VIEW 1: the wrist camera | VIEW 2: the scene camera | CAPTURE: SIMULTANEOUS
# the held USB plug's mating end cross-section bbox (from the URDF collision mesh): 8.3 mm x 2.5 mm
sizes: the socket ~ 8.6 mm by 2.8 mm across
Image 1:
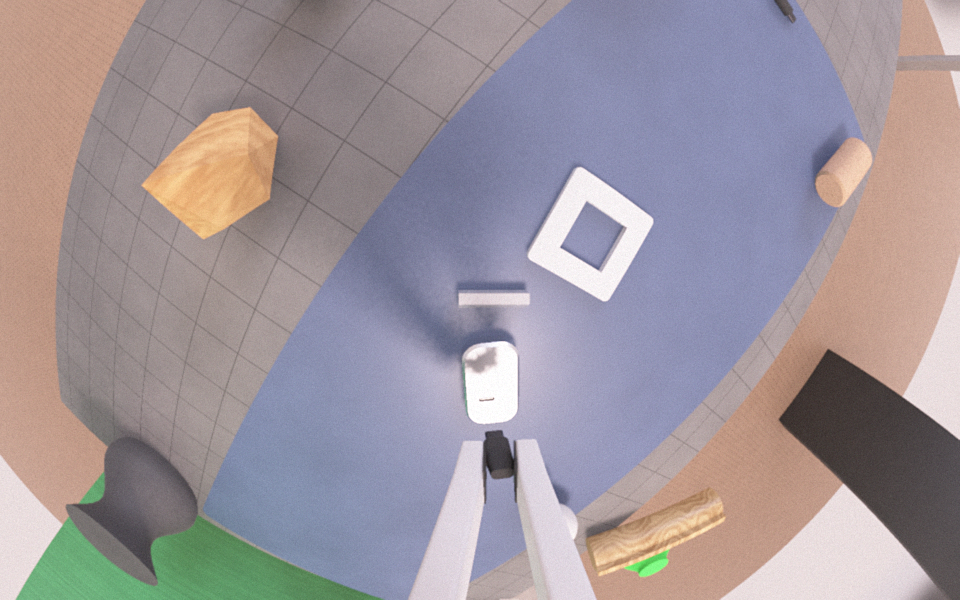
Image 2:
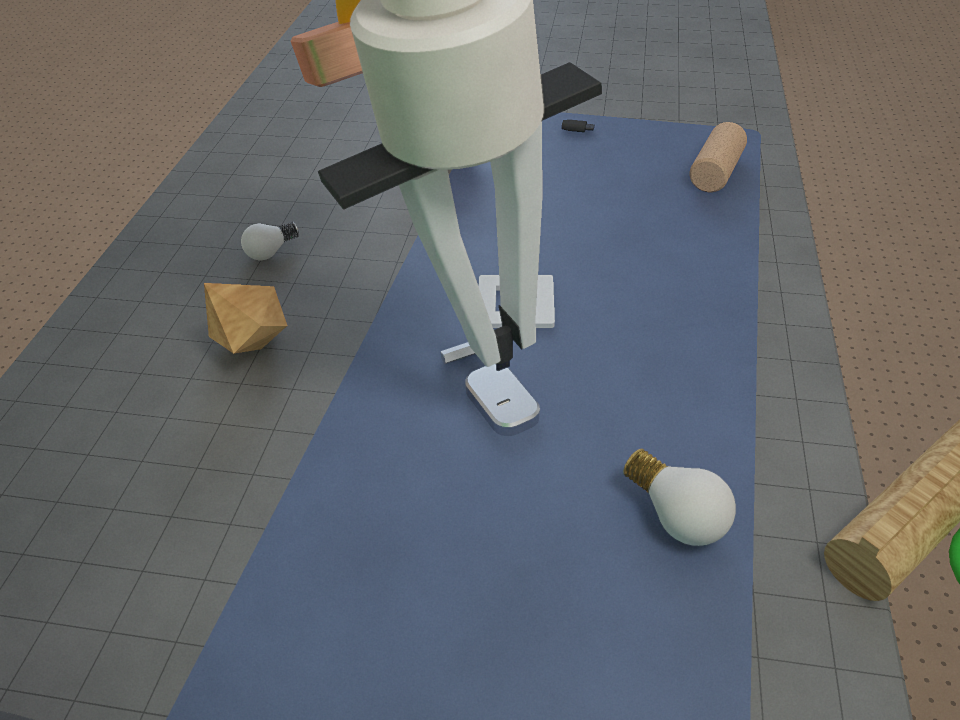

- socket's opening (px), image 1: (486, 399)
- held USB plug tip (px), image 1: (493, 432)
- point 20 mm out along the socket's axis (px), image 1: (491, 423)
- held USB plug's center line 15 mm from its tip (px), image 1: (498, 454)
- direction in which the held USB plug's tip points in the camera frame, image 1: [-0.10, -0.32, 0.94]
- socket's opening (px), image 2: (503, 402)
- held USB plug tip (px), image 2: (502, 368)
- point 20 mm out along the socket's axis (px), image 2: (503, 377)
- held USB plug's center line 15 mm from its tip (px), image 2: (502, 347)
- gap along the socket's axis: 27 mm
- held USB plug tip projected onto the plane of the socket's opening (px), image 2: (503, 402)
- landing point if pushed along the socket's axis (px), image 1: (486, 399)
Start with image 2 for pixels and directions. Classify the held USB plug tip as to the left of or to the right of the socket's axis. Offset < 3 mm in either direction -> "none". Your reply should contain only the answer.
none
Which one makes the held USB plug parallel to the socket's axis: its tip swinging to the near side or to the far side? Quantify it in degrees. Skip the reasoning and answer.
0°
